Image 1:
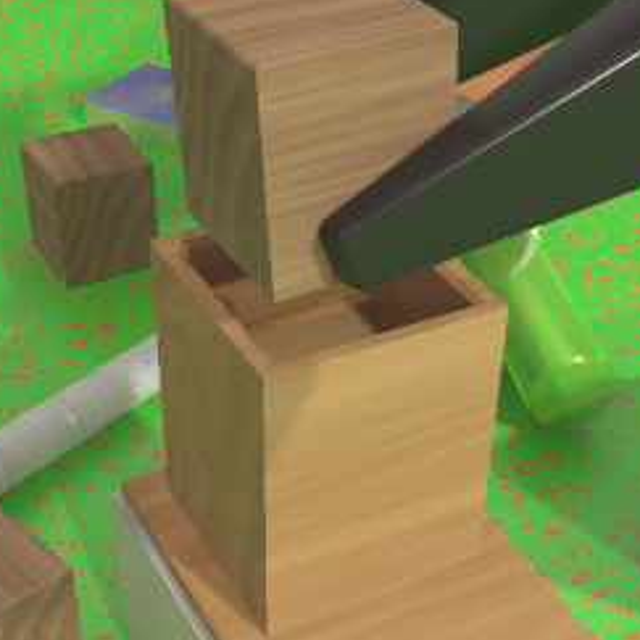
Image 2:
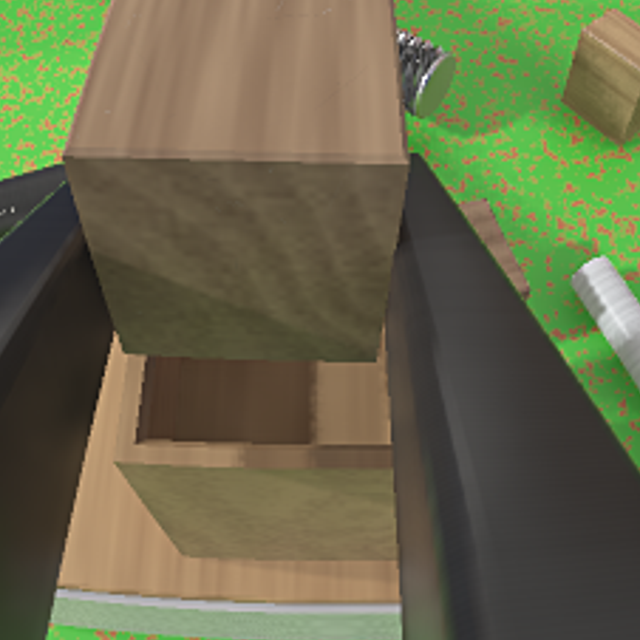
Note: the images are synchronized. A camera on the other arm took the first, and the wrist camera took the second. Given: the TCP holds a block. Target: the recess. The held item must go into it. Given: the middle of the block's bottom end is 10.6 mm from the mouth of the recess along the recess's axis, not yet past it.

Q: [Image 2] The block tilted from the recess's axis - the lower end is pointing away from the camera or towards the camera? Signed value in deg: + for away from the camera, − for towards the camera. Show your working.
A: If it were straight, the block would be seen about 34° from end-on
It's seen about 36° from end-on
Its rear end leans 36 - 34 = 2° away from the camera, so its lower end points towards the camera
Final answer: -2

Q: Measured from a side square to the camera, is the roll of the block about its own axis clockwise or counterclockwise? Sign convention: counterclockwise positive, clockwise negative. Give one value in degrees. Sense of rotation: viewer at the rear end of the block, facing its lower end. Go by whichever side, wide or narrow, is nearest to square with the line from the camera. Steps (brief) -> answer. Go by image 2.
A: Across its lower end, its midline runs from (145, 256) to (367, 262)
Square to the camera, that would run from (144, 265) to (366, 253)
So it's rolled about 6° clockwise
Final answer: -6

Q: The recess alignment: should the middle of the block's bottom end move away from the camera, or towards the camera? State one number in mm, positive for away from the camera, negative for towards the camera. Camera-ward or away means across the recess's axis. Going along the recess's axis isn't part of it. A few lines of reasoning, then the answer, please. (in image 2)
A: Image 2: lower end at (255, 259), recess at (285, 320)
Image 1: lower end at (318, 232), recess at (325, 272)
Let g be the gap along the axis, d the offset away from image 2's camera, and s the offset to the right in image 2
s ≈ -3.2 mm
In image 2 it looks 8.5 mm out along the axis: 0.49 g + 0.87 d + 0.02 s = 8.5
In image 1 it looks 6.3 mm out along the axis: 0.84 g - 0.32 d + 0.43 s = 6.3
Solving: g = 10.6 mm, d = 3.9 mm
Final answer: -3.9

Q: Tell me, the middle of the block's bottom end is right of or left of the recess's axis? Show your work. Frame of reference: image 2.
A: Lower end at (255, 259), recess at (285, 320)
Gap along the axis ≈ 10.6 mm
Pushed straight in, it lands at (261, 300)
Its miss has a component of 22.2 px left
Scale that way ≈ 6.97 px/mm
Offset = 22.2 / 6.97 = 3.2 mm
Final answer: Left

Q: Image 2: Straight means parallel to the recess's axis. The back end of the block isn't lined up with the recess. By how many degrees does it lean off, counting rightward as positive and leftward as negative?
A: +3°
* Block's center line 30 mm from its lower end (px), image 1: (309, 52)
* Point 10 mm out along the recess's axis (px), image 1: (326, 220)
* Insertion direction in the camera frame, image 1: [-0.06, 0.78, 0.62]
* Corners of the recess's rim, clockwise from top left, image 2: (173, 216), (408, 217), (421, 440), (144, 436)
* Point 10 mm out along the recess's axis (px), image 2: (282, 283)
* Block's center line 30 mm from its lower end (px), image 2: (247, 93)
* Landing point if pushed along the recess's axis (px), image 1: (317, 288)
